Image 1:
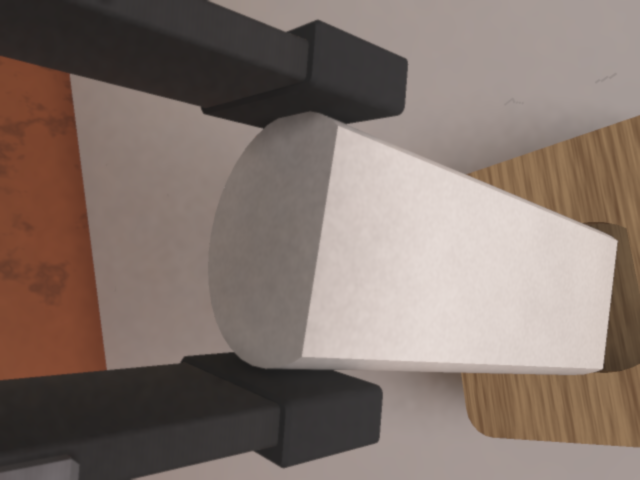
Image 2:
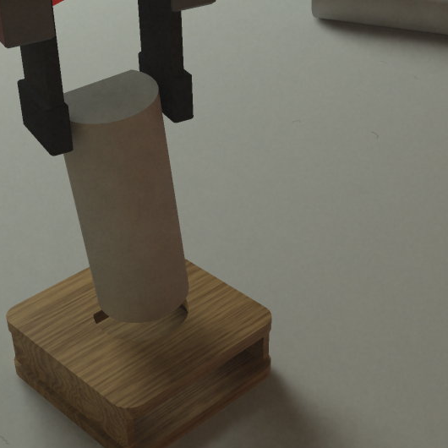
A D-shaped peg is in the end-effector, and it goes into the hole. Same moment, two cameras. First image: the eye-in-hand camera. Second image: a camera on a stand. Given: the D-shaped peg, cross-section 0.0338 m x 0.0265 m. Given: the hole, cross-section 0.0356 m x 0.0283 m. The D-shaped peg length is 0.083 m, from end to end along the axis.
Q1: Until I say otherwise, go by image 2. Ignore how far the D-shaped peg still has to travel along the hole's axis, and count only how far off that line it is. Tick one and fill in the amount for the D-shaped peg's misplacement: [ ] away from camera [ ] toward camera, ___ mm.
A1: Toward camera, 1.3 mm
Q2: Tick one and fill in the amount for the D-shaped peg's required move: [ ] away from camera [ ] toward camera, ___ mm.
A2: Away from camera, 1.3 mm
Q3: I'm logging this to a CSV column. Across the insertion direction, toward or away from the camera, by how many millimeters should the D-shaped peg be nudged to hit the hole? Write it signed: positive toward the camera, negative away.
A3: -1.3
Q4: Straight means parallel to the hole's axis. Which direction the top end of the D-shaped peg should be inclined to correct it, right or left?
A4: It should be inclined to the right.
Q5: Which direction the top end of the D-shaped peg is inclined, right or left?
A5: It is inclined to the left.
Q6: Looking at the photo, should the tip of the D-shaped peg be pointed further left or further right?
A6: It should be pointed further left.
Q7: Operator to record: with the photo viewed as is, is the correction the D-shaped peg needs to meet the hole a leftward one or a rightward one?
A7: Leftward
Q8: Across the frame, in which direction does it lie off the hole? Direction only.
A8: right
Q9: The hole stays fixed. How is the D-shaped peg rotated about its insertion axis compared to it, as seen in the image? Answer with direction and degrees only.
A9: clockwise 14.4 degrees
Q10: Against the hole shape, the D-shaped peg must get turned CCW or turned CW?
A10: CCW
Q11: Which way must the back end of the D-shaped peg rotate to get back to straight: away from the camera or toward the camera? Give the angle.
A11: Away from the camera, 3.8°
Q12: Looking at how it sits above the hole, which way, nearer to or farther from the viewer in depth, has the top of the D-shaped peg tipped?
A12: Toward the viewer
